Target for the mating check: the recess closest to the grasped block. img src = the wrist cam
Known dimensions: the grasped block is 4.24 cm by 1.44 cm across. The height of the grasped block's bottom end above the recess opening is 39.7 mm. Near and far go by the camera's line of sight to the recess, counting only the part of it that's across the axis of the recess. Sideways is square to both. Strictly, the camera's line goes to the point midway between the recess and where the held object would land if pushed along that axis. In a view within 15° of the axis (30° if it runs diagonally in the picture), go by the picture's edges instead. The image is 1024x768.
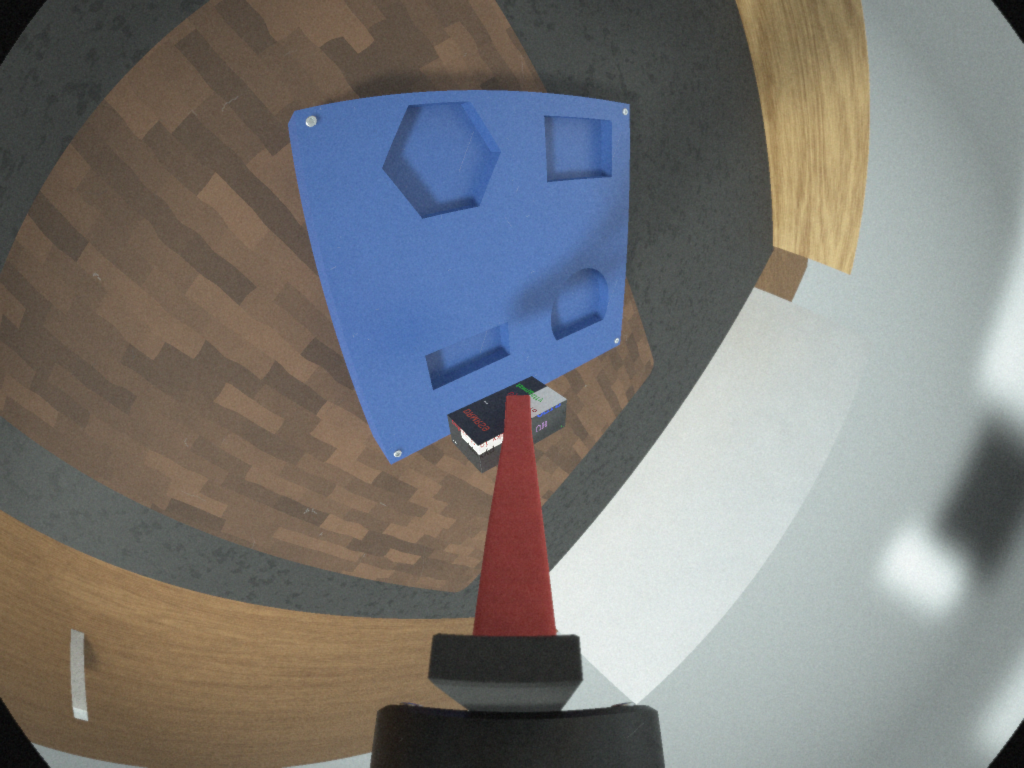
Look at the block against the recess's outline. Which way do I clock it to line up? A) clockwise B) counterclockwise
B

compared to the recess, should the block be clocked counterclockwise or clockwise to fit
counterclockwise

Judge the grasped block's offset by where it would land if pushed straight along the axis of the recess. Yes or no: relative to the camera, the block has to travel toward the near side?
No

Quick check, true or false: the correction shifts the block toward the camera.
False
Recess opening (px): (471, 355)
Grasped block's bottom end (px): (492, 407)
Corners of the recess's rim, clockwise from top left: (425, 355), (507, 321), (510, 354), (433, 390)
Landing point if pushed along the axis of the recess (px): (447, 369)
